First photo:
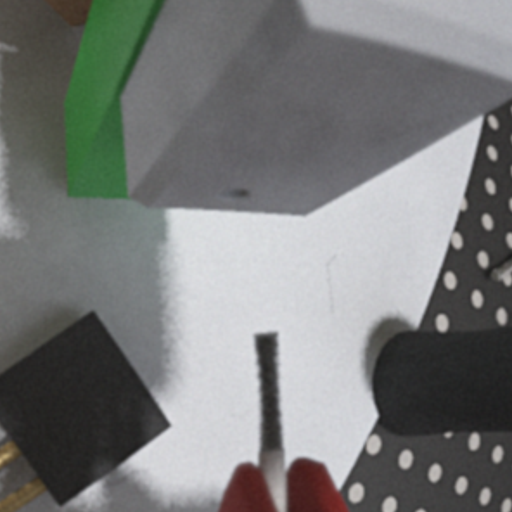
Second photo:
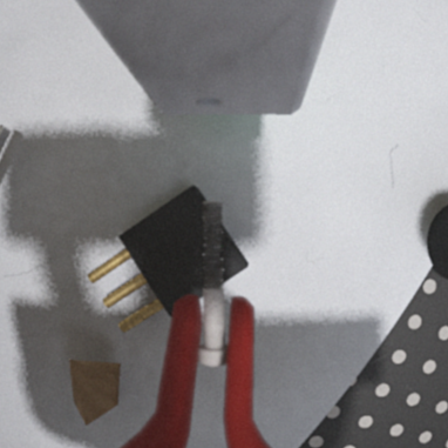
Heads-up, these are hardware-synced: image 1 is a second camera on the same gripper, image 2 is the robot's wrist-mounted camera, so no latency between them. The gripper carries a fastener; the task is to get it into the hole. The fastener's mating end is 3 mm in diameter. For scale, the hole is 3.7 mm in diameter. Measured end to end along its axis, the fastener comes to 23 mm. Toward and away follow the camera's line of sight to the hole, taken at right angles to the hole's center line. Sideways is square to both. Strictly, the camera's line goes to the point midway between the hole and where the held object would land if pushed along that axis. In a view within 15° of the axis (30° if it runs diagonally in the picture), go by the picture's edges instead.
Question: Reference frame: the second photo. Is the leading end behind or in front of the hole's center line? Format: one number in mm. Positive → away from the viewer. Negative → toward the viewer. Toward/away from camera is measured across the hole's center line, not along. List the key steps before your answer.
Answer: The second photo: leading end at (212, 202), hole at (209, 102)
The first photo: leading end at (265, 333), hole at (234, 195)
Let g be the gap along the axis, d the offset away from the second photo's camera, and s the offset to the right in the second photo
s ≈ 0.9 mm
In the second photo it looks 13.8 mm out along the axis: 0.95 g + 0.32 d = 13.8
In the first photo it looks 2.3 mm across the axis (right is positive): -0.54 d + 0.84 s = 2.3
Solving: g = 15.5 mm, d = -2.9 mm
Final answer: -2.9

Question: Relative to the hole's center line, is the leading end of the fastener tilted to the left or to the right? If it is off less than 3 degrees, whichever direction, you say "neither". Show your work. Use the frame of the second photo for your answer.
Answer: Leading end at (212, 202)
20 mm back along its center line: (214, 344)
If it were straight, that would be at (211, 342)
The difference has a component of 3.1 px to the right
At about 7.12 px/mm, that's 3.1 / 7.12 = 0.4 mm
Its tail end leans asin(0.4 / 20) = 1° that way, so its leading end points to the left
Final answer: neither

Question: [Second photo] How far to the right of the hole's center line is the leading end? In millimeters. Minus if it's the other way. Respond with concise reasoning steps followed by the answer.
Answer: Leading end at (212, 202), hole at (209, 102)
Gap along the axis ≈ 15.5 mm
Pushed straight in, it lands at (215, 96)
Its miss has a component of 6.3 px to the right
Scale that way ≈ 6.61 px/mm
Offset = 6.3 / 6.61 = 1.0 mm
Final answer: 1.0

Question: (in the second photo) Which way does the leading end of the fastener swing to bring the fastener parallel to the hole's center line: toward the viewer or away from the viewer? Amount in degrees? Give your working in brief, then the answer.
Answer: If it were straight, the fastener would be seen about 86° from end-on
It's seen about 83° from end-on
Its tail end leans 86 - 83 = 3° toward the viewer, so its leading end points away from the viewer
Final answer: 3 degrees toward

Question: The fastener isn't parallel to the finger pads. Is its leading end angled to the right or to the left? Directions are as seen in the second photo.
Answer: left

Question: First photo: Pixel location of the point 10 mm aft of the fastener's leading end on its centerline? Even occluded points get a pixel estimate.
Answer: (271, 430)

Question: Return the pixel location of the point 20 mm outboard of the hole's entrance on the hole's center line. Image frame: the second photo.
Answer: (205, 234)

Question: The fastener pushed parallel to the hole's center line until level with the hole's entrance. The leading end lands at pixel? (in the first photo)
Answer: (254, 188)
